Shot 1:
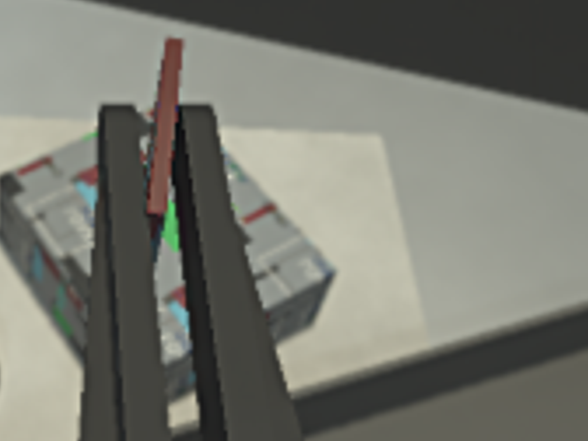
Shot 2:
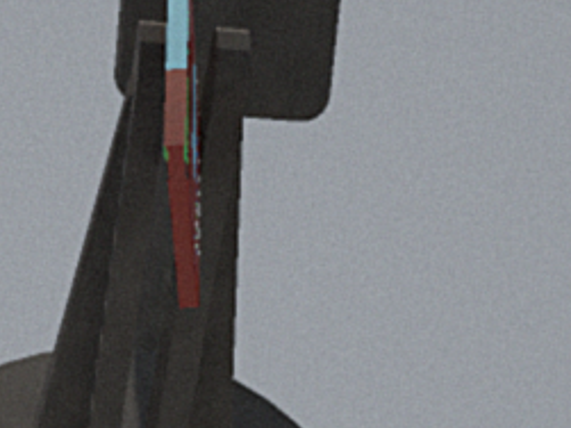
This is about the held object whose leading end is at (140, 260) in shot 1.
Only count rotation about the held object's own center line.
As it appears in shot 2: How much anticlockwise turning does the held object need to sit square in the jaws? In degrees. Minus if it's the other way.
-10

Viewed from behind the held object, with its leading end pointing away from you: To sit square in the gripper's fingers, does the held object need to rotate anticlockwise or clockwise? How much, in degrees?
anticlockwise, 10°

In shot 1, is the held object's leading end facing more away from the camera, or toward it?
away
